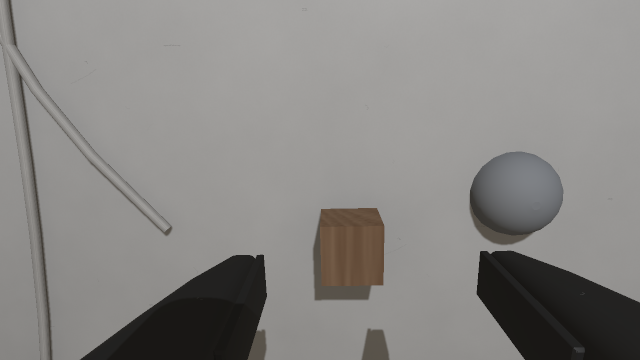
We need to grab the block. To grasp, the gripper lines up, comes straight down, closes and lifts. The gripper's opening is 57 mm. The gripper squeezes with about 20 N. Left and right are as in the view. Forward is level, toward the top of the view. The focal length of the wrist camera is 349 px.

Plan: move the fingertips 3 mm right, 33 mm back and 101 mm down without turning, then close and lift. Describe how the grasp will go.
It's held firmly, and lifts cleanly.

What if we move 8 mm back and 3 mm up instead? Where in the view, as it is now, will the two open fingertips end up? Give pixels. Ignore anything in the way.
(264, 306) and (479, 303)

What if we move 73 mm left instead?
(5, 272) and (208, 269)

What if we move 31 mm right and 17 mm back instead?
(378, 330) and (585, 328)
